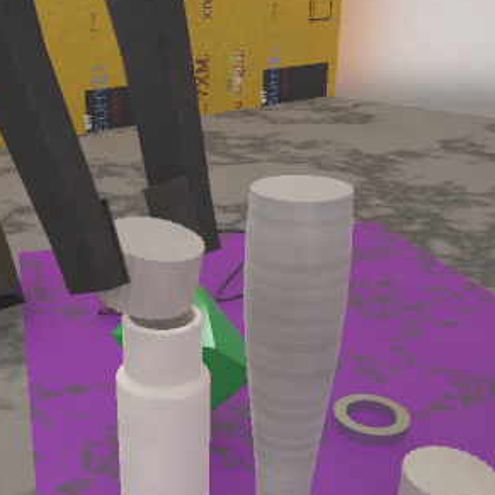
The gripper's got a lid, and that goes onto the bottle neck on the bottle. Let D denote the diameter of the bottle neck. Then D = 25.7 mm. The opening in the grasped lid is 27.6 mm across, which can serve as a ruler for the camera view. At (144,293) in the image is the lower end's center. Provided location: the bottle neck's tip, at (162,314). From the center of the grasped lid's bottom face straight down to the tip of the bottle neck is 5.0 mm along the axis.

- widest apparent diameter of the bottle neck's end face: 78 px
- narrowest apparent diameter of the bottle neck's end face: 34 px
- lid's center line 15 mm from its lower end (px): (151,251)
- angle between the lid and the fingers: 32°
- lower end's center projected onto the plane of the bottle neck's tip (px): (144,307)
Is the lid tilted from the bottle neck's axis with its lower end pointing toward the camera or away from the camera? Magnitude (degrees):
away, 5°
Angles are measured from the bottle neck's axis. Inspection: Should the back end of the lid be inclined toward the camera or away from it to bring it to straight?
The back end should be inclined 5° away from the camera.
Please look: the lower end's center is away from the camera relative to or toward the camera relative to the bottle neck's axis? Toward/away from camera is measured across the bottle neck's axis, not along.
away
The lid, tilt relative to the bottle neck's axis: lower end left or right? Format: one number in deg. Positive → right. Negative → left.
-10
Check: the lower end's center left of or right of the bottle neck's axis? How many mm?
left, 6 mm
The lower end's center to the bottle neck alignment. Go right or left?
right
